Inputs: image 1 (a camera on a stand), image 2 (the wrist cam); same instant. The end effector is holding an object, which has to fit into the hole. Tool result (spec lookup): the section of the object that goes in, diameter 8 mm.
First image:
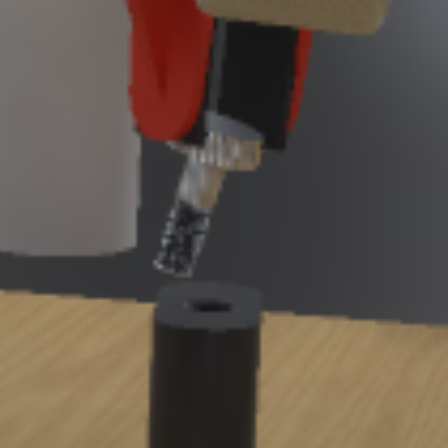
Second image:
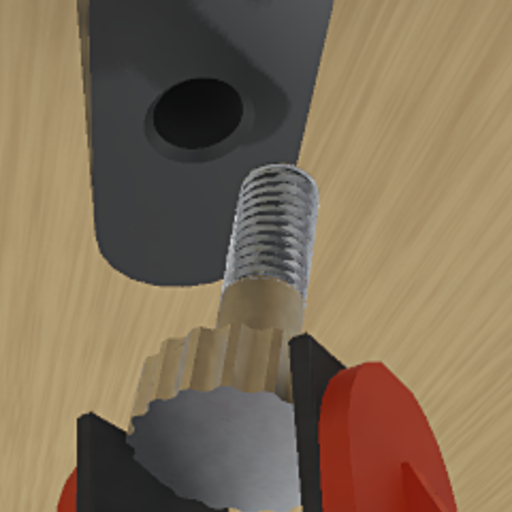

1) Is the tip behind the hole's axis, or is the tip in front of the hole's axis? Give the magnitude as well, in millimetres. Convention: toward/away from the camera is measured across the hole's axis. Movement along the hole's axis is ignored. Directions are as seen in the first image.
behind, 3.4 mm
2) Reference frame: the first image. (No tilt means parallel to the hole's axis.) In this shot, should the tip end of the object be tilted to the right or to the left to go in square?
It should be tilted to the right.
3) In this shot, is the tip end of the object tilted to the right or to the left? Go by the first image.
It's tilted to the left.
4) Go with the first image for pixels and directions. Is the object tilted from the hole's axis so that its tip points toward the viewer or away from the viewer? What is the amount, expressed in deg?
away, 4°
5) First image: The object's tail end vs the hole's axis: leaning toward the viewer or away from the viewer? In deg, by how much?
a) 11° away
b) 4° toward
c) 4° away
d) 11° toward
b
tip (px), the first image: (173, 270)
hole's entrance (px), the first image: (209, 306)
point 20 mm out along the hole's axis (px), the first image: (213, 207)
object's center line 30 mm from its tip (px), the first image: (217, 130)
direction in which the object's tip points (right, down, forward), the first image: [-0.30, 0.91, 0.29]
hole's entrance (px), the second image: (199, 122)
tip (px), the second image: (280, 191)
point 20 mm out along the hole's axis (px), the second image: (222, 287)
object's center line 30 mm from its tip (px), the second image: (240, 443)
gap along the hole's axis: 6.4 mm
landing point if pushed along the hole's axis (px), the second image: (271, 143)
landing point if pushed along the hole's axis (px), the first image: (171, 301)
